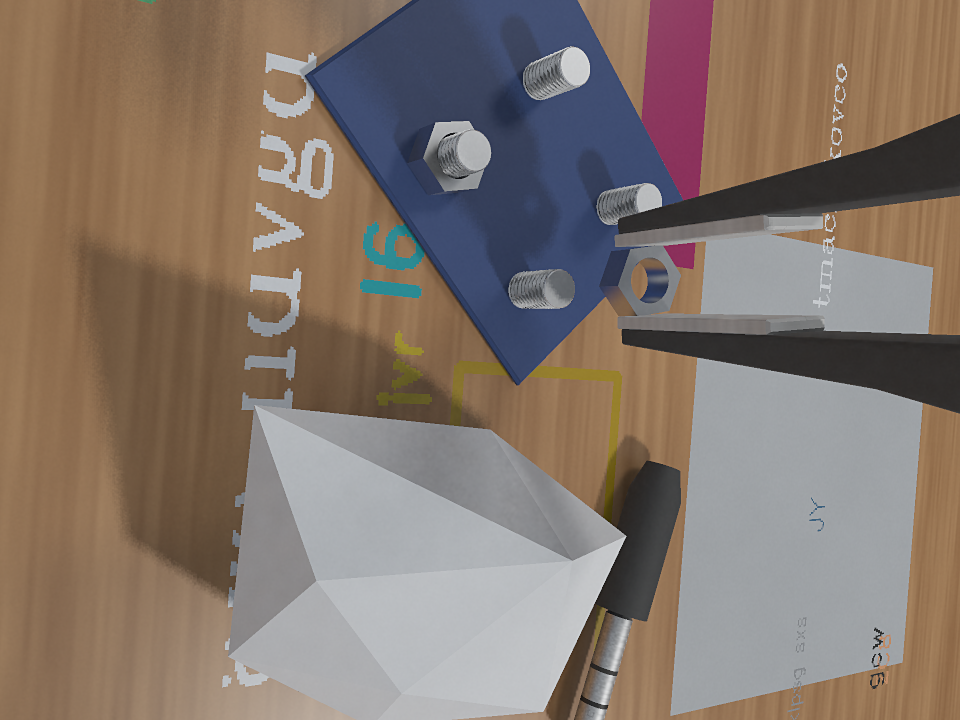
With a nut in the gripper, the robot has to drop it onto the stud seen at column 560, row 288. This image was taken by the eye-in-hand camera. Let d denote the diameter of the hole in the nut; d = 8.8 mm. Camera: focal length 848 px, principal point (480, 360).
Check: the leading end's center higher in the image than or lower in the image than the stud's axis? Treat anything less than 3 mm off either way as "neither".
neither
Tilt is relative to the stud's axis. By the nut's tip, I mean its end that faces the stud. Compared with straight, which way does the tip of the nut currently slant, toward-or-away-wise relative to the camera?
Away from the camera
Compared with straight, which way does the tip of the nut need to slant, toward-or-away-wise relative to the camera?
Toward the camera
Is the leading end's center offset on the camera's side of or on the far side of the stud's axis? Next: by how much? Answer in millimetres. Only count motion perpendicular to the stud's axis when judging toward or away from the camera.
far side, 11.5 mm
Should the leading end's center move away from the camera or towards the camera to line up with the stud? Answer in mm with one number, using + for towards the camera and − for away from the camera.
11.5
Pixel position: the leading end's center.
(629, 281)
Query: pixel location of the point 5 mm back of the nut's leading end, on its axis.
(644, 280)
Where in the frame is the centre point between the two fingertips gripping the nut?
(640, 280)
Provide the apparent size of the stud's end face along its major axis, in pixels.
39 px
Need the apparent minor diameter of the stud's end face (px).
31 px
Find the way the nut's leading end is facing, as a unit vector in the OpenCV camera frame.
[-0.42, -0.06, 0.91]
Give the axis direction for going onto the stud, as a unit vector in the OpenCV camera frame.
[-0.53, -0.05, 0.85]
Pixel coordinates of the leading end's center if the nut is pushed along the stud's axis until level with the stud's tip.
(605, 282)
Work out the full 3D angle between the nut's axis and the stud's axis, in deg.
7°
